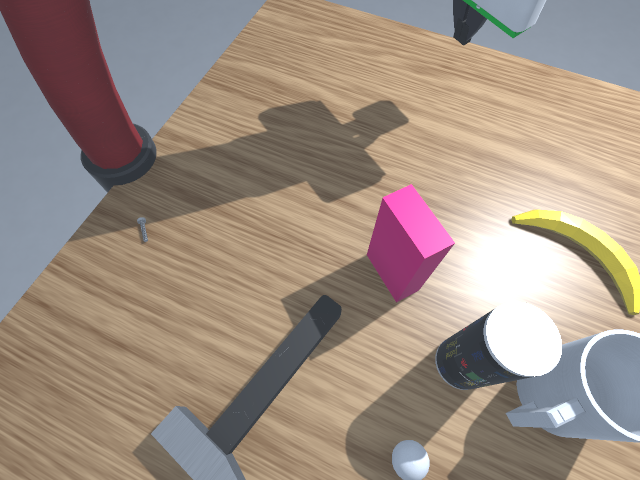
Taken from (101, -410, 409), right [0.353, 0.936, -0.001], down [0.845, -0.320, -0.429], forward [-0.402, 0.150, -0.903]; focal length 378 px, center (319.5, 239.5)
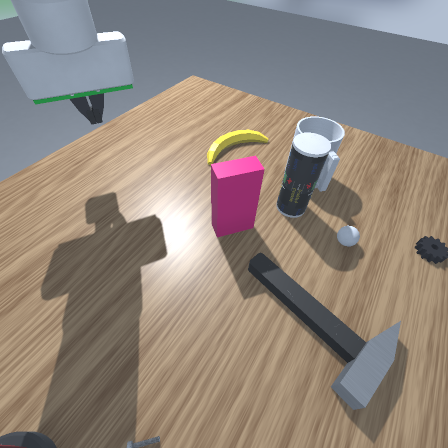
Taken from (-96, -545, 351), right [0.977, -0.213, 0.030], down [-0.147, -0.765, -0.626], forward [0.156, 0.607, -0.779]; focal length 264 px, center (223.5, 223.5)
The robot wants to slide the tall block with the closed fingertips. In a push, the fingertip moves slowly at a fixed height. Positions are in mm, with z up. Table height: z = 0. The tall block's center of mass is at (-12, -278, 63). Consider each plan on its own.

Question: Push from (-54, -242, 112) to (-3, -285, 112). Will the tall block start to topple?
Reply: Yes

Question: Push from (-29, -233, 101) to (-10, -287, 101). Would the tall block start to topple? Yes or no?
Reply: Yes

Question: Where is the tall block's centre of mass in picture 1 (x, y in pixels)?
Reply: (403, 249)
